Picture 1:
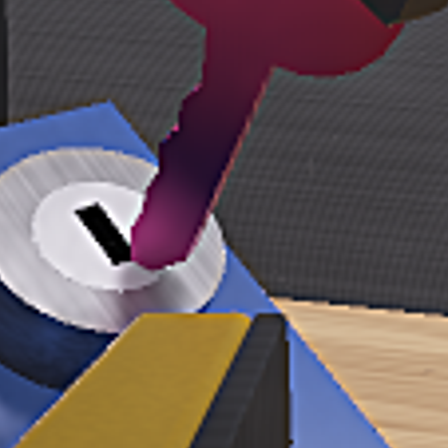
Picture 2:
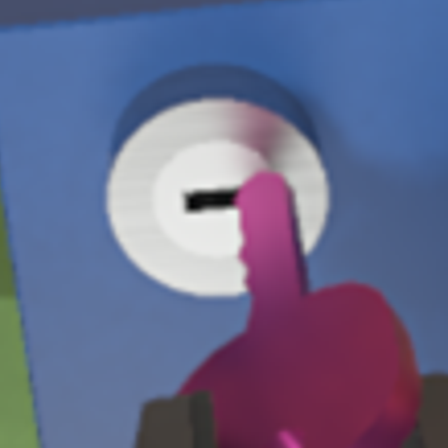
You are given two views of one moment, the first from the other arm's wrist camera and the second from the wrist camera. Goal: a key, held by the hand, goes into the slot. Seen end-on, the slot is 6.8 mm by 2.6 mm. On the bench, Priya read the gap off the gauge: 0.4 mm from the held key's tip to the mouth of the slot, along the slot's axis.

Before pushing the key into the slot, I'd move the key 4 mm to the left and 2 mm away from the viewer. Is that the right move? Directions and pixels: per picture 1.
Not yet. Twist the key 28° clockwise, as seen from its back end. Then make that move, and guide it straight in.
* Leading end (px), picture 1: (147, 259)
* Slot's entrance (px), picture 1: (106, 234)
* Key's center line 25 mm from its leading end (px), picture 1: (243, 32)
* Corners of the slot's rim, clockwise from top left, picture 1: (73, 210), (98, 203), (139, 257), (114, 266)
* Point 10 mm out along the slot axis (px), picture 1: (137, 149)
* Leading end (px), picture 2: (258, 183)
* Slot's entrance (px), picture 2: (217, 199)
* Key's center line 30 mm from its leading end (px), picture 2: (281, 368)
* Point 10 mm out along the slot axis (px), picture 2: (221, 256)
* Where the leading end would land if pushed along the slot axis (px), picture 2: (257, 181)
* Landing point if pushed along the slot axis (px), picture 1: (146, 262)

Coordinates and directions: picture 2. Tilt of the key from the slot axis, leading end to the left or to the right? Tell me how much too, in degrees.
0°

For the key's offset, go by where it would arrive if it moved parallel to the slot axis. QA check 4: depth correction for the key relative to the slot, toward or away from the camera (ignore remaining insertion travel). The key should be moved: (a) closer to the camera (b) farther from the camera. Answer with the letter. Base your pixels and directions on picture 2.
b

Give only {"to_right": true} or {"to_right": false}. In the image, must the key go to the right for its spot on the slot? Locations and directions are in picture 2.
{"to_right": false}

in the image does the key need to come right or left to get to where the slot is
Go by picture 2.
left
